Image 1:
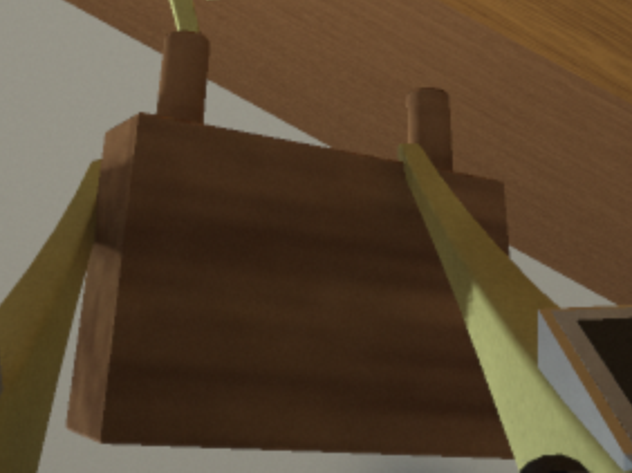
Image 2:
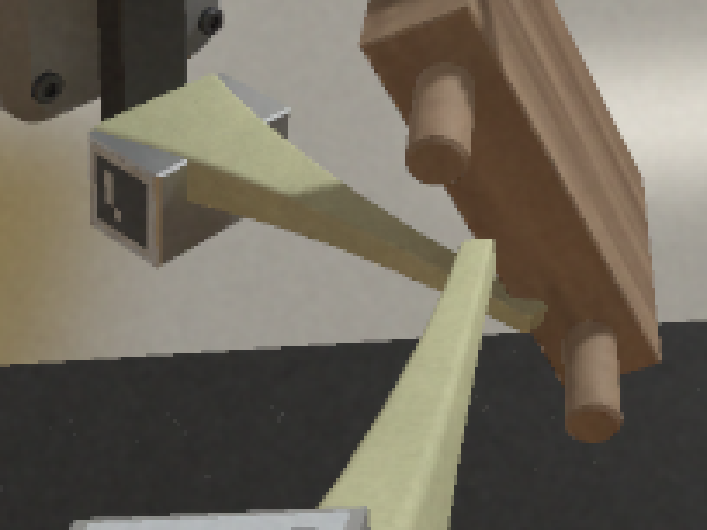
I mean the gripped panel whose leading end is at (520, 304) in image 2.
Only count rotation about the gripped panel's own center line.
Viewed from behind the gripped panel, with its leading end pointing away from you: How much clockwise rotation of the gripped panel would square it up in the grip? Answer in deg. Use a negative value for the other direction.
-29

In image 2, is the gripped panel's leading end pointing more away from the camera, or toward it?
toward
